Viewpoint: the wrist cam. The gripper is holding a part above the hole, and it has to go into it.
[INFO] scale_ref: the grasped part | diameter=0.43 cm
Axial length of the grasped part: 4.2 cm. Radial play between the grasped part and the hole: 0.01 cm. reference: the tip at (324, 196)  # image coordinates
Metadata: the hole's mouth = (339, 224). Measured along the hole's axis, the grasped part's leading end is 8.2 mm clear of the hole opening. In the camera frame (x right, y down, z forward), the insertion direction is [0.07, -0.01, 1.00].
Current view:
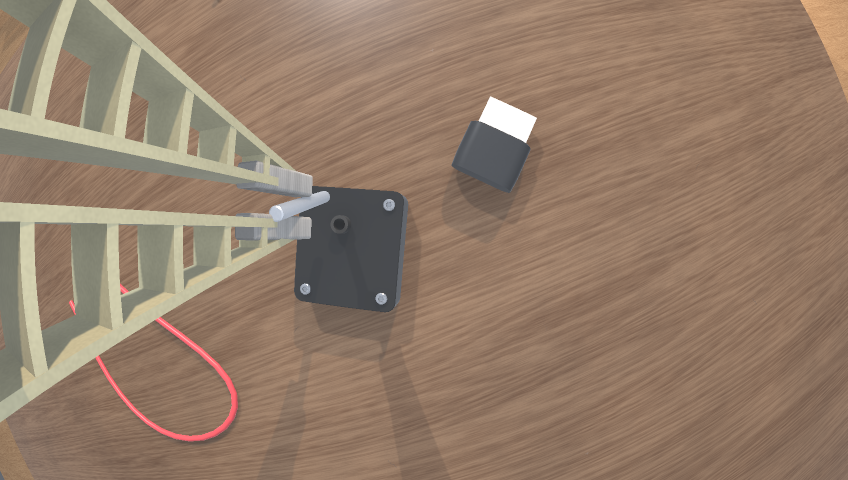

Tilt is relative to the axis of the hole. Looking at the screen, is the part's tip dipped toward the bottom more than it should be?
No
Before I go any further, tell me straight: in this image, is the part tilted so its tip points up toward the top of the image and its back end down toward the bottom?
Yes
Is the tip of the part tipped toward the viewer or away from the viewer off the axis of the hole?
Away
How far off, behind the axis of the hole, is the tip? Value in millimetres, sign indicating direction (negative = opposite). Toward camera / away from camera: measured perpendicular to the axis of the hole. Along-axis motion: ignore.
4.8
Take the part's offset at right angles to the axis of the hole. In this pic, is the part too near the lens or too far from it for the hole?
Too far
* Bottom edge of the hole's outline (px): (338, 230)
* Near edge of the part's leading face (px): (330, 197)
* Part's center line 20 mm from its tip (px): (304, 203)
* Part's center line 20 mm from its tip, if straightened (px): (303, 190)
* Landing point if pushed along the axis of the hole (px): (331, 198)
